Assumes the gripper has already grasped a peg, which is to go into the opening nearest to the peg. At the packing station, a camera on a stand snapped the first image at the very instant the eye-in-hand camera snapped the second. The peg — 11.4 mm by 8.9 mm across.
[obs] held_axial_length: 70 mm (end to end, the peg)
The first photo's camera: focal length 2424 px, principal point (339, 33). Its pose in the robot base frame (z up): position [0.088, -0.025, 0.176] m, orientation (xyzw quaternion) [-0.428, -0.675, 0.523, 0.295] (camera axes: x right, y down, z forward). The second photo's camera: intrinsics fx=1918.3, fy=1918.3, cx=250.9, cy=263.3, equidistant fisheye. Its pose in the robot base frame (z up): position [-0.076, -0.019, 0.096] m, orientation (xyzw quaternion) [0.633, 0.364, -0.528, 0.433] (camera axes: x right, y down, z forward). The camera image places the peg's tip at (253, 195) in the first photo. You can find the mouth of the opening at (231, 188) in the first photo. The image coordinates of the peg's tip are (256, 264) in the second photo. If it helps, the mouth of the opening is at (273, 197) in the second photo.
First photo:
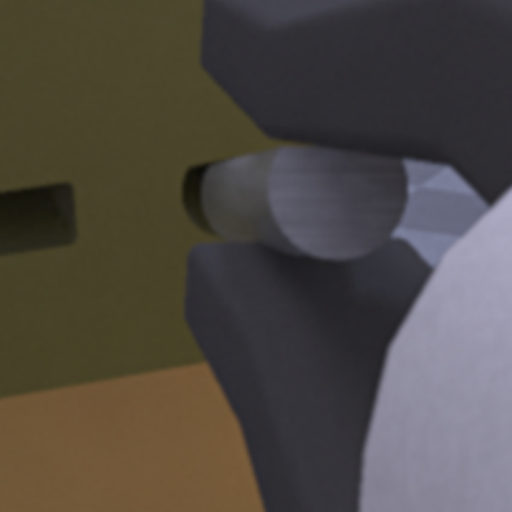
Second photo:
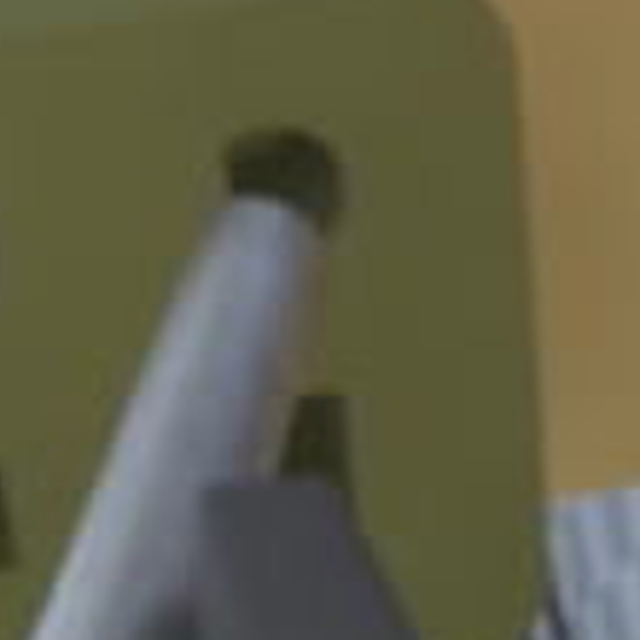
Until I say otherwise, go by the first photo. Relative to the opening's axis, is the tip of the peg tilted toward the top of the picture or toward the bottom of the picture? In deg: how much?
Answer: 19 deg down
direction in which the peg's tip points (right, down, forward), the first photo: [-0.13, 0.07, 0.99]

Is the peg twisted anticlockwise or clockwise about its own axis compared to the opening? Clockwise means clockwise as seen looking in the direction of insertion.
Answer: clockwise

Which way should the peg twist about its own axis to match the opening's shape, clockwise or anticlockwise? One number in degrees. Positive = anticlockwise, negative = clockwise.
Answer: 7
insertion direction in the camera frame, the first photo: [-0.31, -0.25, 0.92]
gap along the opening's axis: 11 mm
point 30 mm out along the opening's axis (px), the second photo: (337, 364)

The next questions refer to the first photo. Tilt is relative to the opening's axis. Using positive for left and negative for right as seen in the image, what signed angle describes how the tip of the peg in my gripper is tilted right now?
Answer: -9°

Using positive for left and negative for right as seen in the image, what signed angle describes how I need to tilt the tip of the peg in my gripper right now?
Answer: 9°
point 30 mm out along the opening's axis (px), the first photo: (309, 279)
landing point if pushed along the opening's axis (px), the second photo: (237, 208)

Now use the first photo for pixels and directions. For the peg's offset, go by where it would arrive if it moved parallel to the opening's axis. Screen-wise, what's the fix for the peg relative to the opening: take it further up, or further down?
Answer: Take it further down on the screen.
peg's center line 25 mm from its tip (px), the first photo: (278, 193)
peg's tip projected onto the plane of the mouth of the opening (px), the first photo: (226, 163)
